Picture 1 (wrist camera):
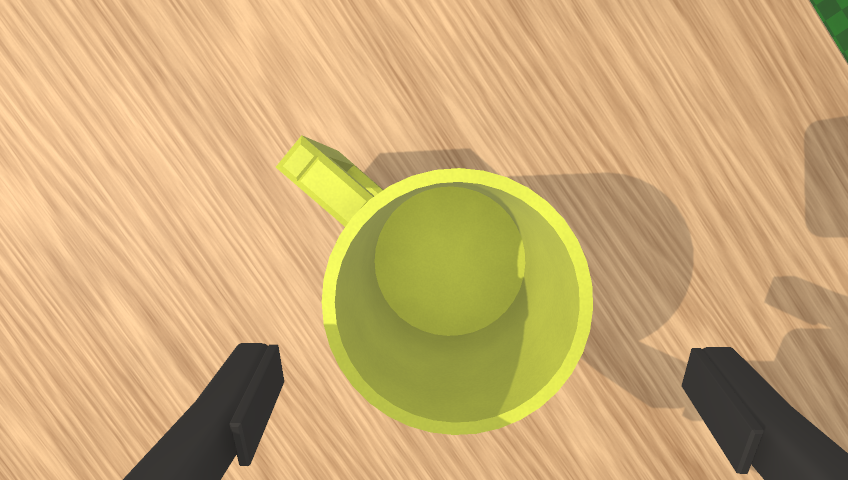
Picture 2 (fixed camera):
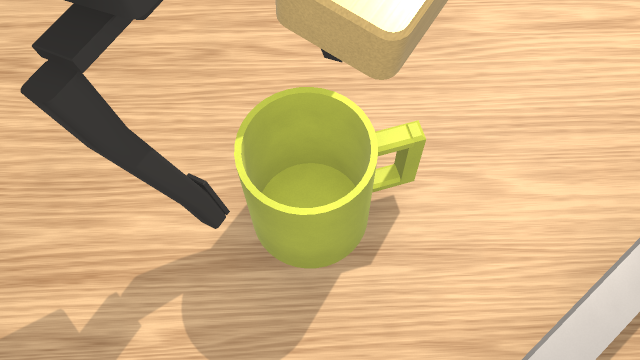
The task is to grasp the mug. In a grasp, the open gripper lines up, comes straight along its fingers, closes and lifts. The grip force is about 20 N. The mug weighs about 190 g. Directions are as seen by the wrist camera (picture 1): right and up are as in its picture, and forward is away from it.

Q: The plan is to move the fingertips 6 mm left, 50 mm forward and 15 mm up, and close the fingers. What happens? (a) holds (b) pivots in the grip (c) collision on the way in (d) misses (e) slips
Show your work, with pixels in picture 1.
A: Open fingertips: (307, 281) and (589, 283)
Their height above the table: 52 mm
Way in: clear.
The fingers overlap it by 39 mm from their tips.
Width at the pads: 70 mm
Once gripped, the pads press on it head-on.
Weight: about 190 g
Center of mass: (438, 263)
The pads can hold that.
Answer: a
